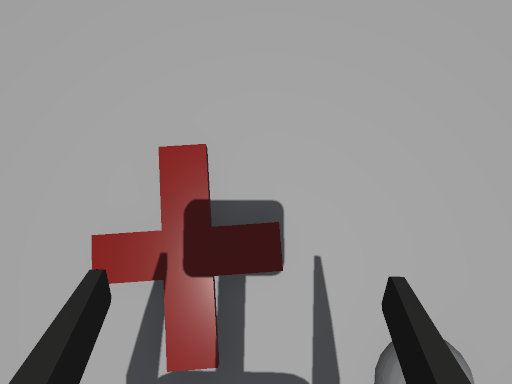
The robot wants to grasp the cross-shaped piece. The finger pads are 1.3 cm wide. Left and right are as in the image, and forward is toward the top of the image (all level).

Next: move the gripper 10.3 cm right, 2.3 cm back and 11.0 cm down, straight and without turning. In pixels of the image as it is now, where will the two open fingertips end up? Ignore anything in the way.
[364, 310] and [506, 314]

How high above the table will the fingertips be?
1.1 cm

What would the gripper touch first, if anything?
Nothing

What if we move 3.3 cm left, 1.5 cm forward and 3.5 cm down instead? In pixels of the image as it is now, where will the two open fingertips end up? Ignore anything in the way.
[54, 236] and [265, 241]

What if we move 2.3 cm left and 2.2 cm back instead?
[20, 364] and [306, 370]

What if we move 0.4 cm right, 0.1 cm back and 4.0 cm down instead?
[153, 278] and [359, 283]

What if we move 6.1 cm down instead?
[156, 273] and [338, 277]
